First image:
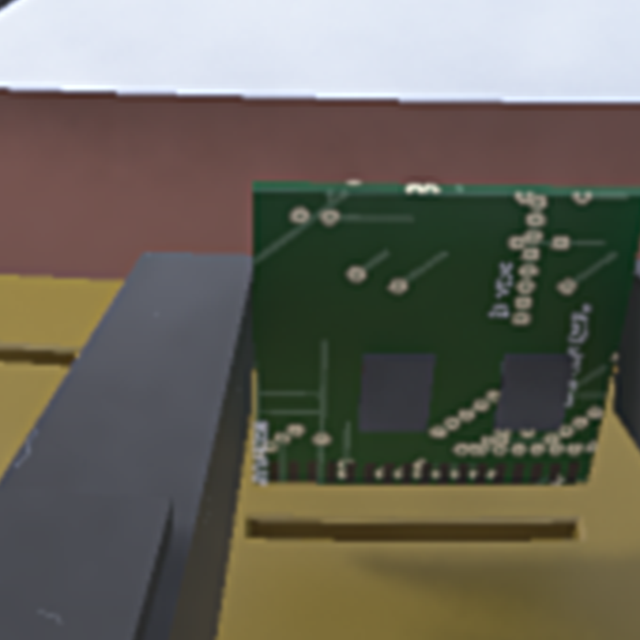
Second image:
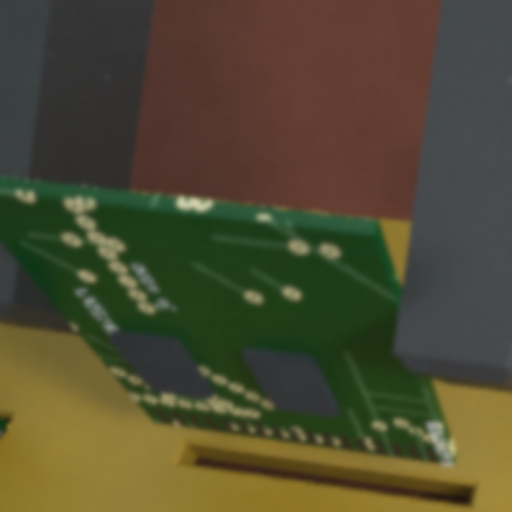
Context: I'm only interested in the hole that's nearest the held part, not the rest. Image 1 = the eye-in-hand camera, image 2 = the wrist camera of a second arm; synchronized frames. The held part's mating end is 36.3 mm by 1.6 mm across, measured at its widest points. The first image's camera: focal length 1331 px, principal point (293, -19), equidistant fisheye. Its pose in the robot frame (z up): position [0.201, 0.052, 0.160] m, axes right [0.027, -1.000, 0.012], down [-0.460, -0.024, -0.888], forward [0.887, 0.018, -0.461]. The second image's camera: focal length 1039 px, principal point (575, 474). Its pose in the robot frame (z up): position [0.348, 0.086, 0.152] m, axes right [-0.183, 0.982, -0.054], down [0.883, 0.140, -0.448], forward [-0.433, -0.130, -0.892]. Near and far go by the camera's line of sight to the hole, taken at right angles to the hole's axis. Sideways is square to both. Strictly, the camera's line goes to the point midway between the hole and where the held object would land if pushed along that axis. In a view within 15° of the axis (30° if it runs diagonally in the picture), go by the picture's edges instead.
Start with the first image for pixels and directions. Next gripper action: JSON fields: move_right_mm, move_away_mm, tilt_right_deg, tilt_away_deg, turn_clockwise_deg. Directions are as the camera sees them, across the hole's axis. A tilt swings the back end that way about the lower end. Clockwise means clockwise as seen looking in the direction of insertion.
{"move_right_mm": 0.0, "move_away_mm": 0.0, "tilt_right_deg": 0, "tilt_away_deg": 0, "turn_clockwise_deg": 0}
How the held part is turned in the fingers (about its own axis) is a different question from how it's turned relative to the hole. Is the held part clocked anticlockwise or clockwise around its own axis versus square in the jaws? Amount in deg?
0 deg
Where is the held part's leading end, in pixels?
(422, 481)
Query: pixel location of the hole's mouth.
(416, 529)
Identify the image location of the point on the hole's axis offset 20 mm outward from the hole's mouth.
(430, 409)
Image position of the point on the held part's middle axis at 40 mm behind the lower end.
(453, 188)
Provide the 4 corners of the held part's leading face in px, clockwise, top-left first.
(255, 473), (585, 474), (587, 485), (254, 484)
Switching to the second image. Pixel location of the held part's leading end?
(303, 439)
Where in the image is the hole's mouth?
(323, 472)
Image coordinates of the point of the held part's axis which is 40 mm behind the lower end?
(160, 201)
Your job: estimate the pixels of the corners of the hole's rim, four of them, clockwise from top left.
(184, 441), (474, 483), (468, 504), (176, 460)
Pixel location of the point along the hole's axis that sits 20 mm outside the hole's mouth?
(271, 386)
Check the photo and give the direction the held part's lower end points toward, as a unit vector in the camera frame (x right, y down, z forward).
[0.05, 0.45, 0.89]
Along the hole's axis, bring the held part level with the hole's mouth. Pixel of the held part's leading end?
(323, 472)
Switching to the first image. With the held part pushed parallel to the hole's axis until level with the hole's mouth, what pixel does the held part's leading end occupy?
(416, 529)
